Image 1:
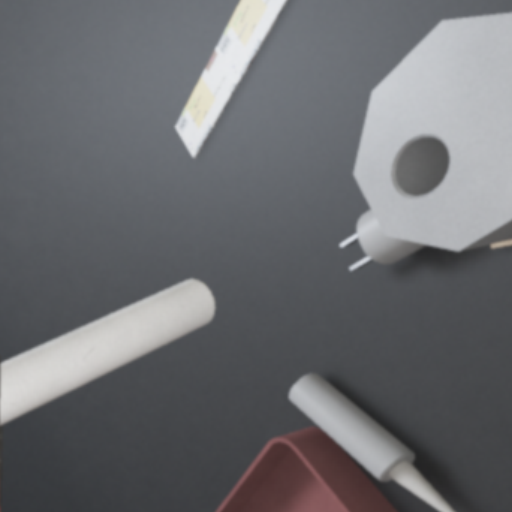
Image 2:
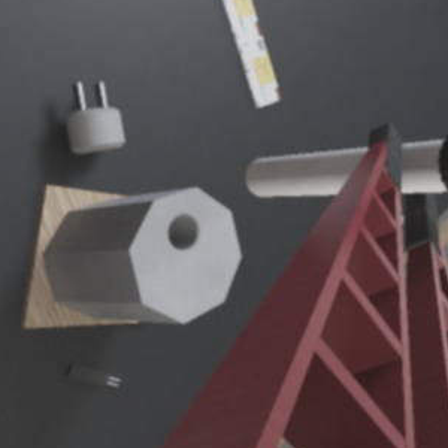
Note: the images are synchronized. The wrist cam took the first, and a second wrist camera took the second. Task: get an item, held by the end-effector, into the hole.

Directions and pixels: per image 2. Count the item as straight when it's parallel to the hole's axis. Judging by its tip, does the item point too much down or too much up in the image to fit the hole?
up
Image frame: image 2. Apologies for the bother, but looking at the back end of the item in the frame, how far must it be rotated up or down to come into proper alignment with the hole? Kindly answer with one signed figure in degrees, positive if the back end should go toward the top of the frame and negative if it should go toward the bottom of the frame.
+3°
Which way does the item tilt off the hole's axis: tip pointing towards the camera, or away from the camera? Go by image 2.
away
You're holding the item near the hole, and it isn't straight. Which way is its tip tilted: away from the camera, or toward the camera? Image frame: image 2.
away
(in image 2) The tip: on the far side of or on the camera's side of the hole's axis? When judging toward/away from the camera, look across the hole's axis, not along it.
camera's side
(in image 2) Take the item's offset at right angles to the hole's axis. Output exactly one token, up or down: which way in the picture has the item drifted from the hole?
up
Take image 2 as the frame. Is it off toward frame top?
Yes
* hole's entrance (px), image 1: (419, 167)
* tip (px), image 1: (198, 301)
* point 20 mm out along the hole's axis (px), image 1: (374, 173)
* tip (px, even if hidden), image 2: (260, 177)
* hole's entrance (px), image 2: (184, 232)
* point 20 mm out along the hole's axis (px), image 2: (211, 230)
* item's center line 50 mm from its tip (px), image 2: (345, 172)
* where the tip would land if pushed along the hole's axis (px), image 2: (137, 194)
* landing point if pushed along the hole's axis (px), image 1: (382, 262)
